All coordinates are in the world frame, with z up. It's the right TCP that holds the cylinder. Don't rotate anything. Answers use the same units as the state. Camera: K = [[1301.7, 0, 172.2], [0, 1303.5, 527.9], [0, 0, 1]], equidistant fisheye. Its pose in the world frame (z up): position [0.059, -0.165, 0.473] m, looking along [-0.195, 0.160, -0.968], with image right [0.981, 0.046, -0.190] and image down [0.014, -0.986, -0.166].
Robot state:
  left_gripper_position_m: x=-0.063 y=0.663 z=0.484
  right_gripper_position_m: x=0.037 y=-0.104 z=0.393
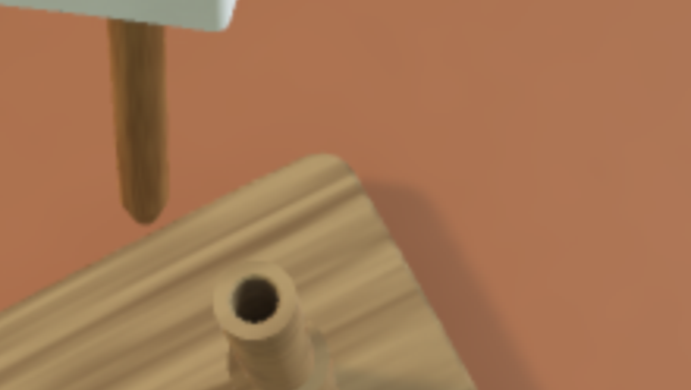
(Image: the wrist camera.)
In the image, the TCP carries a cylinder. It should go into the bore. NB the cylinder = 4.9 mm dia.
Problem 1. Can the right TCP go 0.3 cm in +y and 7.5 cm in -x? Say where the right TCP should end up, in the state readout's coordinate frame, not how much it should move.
x=-0.038 y=-0.101 z=0.393
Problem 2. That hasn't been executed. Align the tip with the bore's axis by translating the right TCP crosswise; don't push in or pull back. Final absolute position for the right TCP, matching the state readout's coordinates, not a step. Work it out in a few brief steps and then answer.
Now at x=0.037 y=-0.104 z=0.393
Move by x=0.007 y=0.001 z=0.000
x: 0.037 + 0.007 = 0.044
y: -0.104 + 0.001 = -0.103
z: 0.393 + 0.000 = 0.393
Answer: x=0.044 y=-0.103 z=0.393
